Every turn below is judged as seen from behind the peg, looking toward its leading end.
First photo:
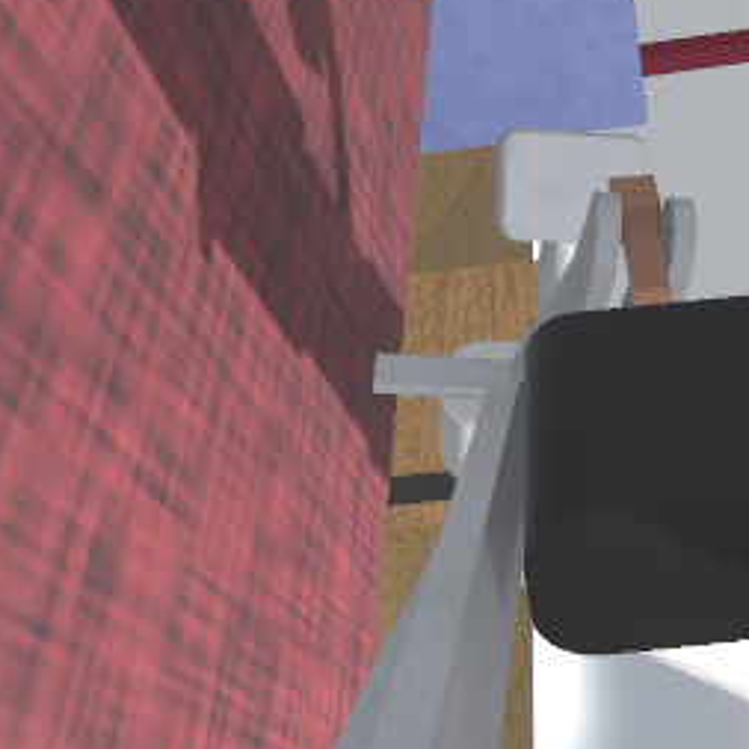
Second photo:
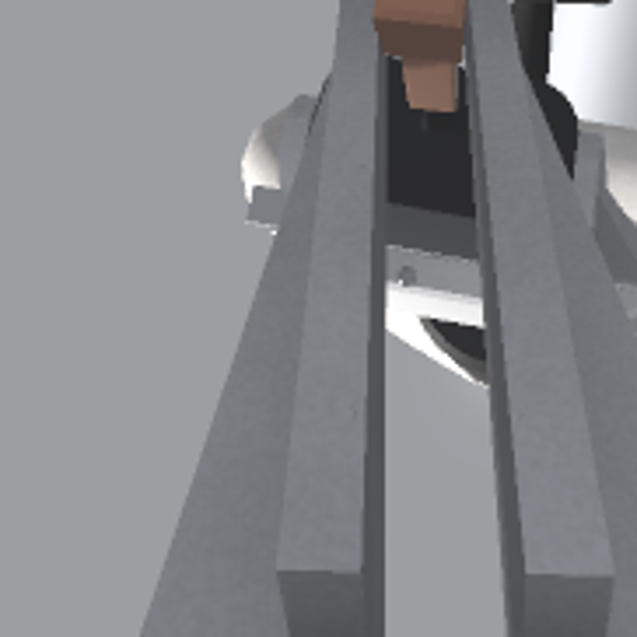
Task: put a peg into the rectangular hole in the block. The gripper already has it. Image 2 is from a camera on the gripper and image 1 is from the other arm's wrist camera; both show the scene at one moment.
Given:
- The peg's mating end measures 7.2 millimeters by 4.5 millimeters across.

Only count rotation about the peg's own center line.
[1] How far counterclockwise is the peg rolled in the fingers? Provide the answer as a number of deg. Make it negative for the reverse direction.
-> -9.1
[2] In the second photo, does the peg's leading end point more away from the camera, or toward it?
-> Away
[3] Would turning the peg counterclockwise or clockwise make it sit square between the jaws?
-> Counterclockwise
